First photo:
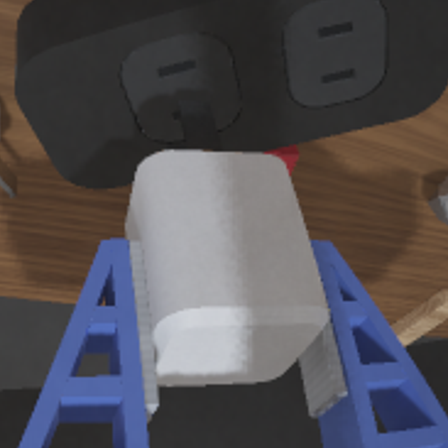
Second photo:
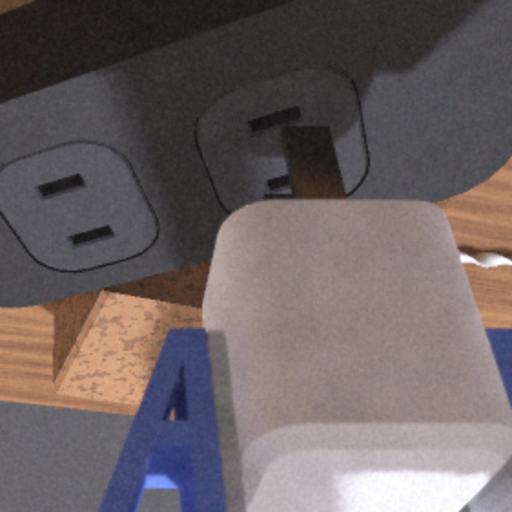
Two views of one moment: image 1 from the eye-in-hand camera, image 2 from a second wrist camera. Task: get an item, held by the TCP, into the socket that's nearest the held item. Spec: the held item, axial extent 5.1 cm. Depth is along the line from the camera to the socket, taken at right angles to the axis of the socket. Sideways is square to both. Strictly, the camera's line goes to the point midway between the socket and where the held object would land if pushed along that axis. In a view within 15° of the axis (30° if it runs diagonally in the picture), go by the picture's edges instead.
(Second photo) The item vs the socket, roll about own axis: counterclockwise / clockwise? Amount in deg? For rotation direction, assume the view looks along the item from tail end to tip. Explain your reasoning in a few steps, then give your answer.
Across its tip, its midline runs from [271, 163] to [315, 163]
Matched to the socket, that would run from [271, 169] to [316, 156]
So it's rolled about 23° clockwise
Answer: Clockwise, 23°
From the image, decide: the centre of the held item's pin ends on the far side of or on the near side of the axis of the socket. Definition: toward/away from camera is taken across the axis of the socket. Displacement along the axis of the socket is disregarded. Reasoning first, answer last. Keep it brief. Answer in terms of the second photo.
The second photo: tip at [293, 163], socket at [283, 152]
The first photo: tip at [186, 125], socket at [183, 92]
Let g be the gap along the axis, d the offset away from the second photo's camera, and s the offset to the right in the second photo
s ≈ 1.0 mm
In the second photo it looks 1.8 mm out along the axis: 0.7 g + 0.71 d = 1.8
In the first photo it looks 6.7 mm out along the axis: 0.68 g - 0.74 d - 0.01 s = 6.7
Solving: g = 6.1 mm, d = -3.5 mm
Answer: Near side
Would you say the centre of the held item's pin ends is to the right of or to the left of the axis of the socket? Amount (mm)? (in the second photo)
Right, 1.0 mm
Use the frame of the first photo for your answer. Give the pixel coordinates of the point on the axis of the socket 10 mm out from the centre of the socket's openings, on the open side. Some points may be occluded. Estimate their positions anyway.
[192, 125]
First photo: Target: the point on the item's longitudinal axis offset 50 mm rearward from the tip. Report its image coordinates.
[232, 353]
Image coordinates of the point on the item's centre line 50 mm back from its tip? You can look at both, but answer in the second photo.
[361, 491]
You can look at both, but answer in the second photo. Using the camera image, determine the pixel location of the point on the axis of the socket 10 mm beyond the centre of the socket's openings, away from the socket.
[293, 201]
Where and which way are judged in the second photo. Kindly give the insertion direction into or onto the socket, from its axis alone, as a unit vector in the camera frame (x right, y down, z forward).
[0.00, -0.83, 0.55]
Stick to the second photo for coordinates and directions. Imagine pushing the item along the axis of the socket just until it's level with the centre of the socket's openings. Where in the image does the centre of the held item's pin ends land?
[287, 133]
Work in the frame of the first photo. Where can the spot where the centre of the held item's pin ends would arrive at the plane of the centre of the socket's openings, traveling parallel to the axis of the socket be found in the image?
[181, 105]
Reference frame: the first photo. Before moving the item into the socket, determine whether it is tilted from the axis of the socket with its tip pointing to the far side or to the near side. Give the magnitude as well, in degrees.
0°
